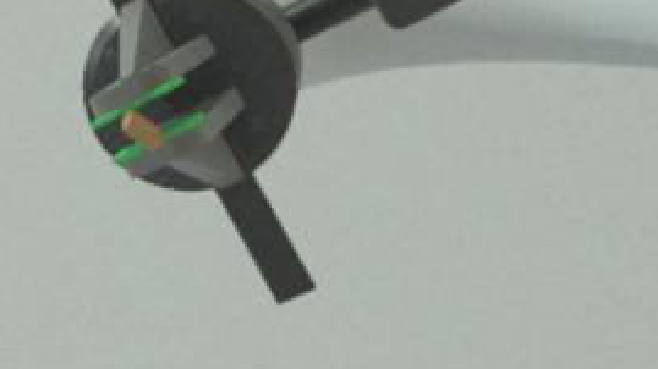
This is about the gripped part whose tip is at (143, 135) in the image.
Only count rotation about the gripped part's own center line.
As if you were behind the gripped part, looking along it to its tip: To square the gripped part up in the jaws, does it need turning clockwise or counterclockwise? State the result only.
counterclockwise
